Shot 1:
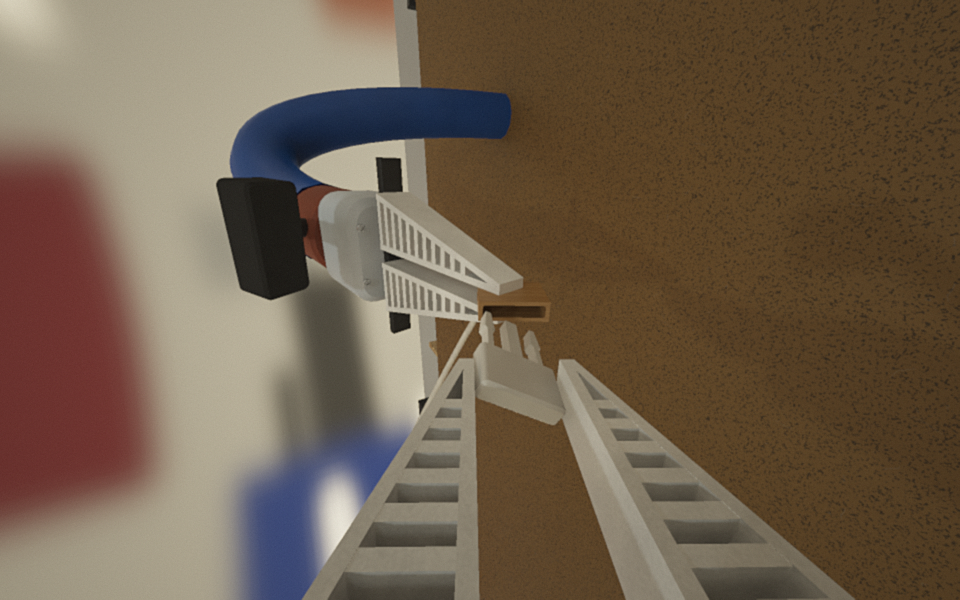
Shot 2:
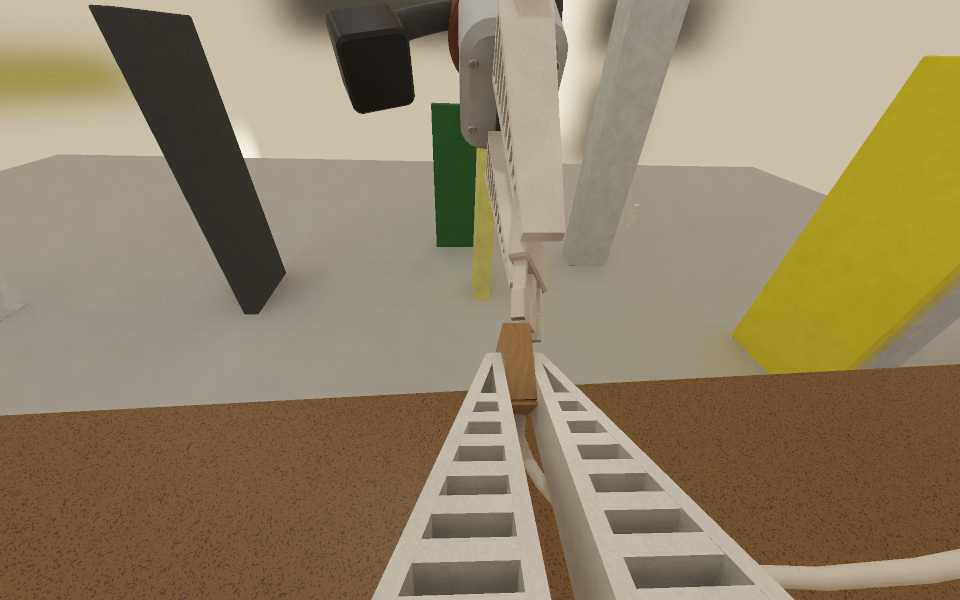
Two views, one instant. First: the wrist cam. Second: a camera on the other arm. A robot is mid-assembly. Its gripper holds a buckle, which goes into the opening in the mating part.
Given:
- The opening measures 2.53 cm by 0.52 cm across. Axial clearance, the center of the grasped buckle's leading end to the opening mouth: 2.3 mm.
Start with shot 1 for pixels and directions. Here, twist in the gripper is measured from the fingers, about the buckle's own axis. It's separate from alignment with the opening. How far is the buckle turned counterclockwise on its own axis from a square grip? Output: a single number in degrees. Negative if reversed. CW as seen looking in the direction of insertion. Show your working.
Across its tip, its midline runs from (483, 315) to (531, 336)
Square in the fingers, that would run from (479, 325) to (535, 326)
So it's rolled about 26° clockwise
Answer: -26
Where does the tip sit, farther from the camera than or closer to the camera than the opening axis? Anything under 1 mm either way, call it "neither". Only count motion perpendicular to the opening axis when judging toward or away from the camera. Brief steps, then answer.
Shot 1: tip at (507, 326), opening at (514, 311)
Shot 2: tip at (526, 330), opening at (510, 339)
Let g be the gap along the axis, d the offset away from shot 1's camera, and s the offset to the right in shot 1
s ≈ -4.0 mm
In shot 1 it looks 4.8 mm out along the axis: 0.43 g + 0.9 d + 0.03 s = 4.8
In shot 2 it looks 2.8 mm out along the axis: 0.93 g - 0.15 d - 0.32 s = 2.8
Solving: g = 2.3 mm, d = 4.4 mm
Answer: farther
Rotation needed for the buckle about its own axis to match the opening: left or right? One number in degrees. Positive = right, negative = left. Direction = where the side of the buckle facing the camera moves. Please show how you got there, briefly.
Across its tip, its midline runs from (483, 315) to (531, 336)
Matched to the opening, that would run from (479, 325) to (535, 326)
So it's rolled about 26° right
Answer: -26
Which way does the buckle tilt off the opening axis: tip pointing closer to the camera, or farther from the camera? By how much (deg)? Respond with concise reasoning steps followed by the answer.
If it were straight, the buckle would be seen about 28° from end-on
It's seen about 34° from end-on
Its rear end leans 34 - 28 = 6° farther from the camera, so its tip points closer to the camera
Answer: closer, 6°
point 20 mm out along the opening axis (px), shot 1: (521, 335)
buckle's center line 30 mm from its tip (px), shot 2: (529, 259)
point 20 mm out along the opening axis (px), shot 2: (507, 289)
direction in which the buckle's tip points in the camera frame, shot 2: [-0.10, 0.88, -0.47]
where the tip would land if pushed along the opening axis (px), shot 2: (527, 337)
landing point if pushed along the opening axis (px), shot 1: (507, 323)
